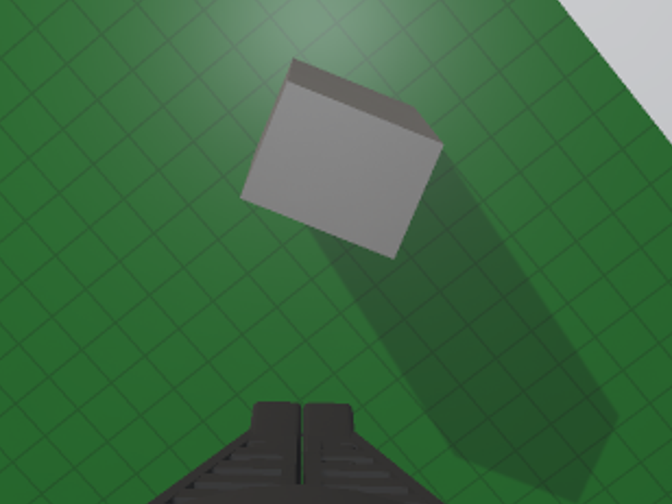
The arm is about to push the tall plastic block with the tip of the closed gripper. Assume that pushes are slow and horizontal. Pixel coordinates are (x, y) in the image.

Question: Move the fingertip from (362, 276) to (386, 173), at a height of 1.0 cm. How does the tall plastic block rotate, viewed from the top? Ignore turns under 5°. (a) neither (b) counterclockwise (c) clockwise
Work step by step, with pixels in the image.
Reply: In the image, it goes mostly up.
The center of mass is at (337, 146). Projected to the push's height, it's at (335, 132).
The push's line passes right of the center of mass.
Pushing up, right of the center of mass, turns it counterclockwise.
Answer: b
